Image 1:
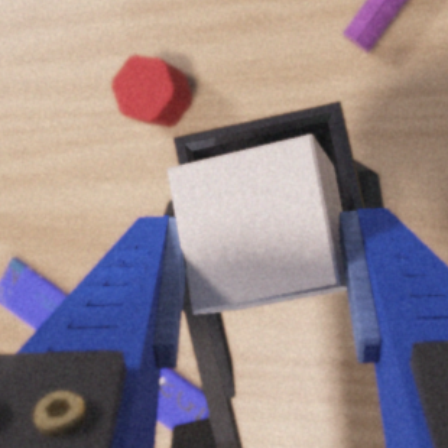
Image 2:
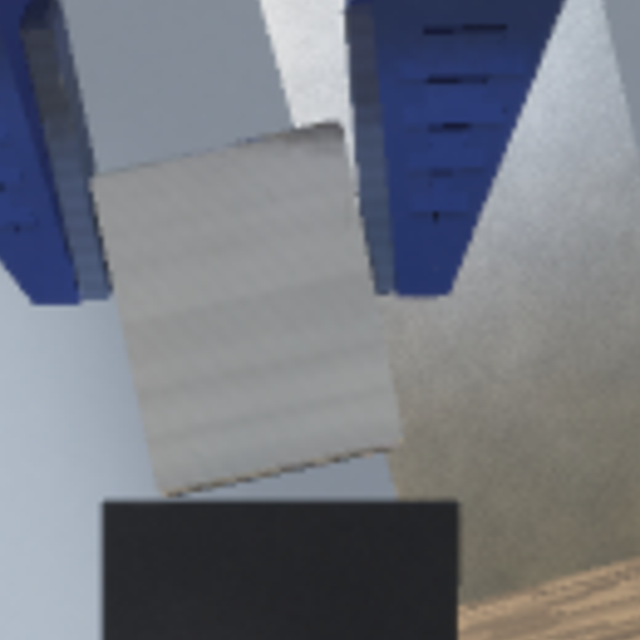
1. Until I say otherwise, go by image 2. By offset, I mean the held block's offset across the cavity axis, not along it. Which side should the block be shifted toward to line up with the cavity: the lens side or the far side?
the far side

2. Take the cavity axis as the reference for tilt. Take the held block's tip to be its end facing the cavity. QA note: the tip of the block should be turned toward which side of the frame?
Left

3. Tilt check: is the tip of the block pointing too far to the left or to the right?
right

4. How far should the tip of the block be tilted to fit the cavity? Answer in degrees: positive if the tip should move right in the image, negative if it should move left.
-12°
